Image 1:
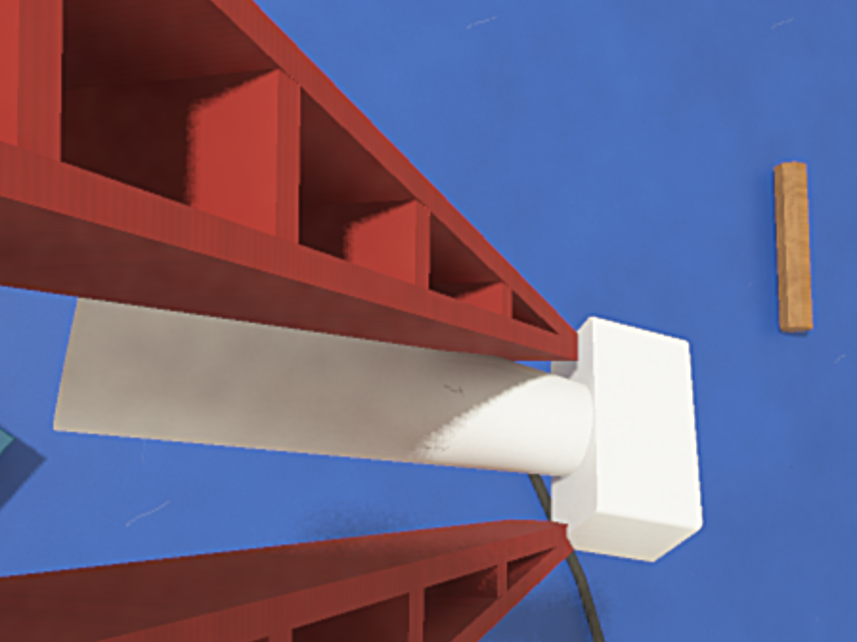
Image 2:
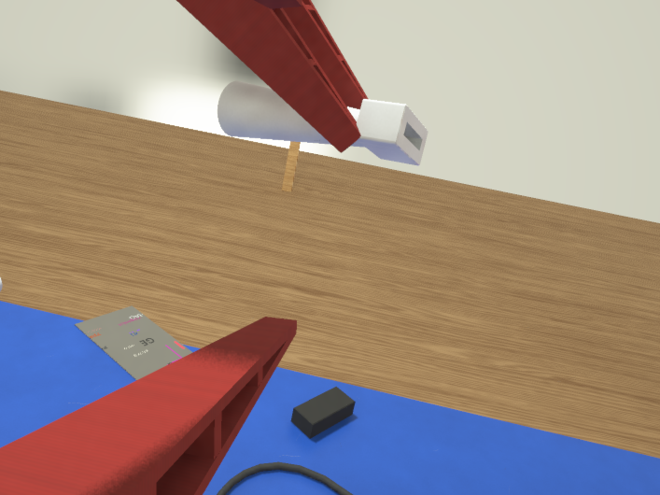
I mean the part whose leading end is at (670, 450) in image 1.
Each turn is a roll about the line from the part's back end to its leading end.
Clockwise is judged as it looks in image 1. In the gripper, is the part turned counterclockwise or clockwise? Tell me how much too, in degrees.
26° counterclockwise
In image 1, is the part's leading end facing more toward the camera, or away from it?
Away
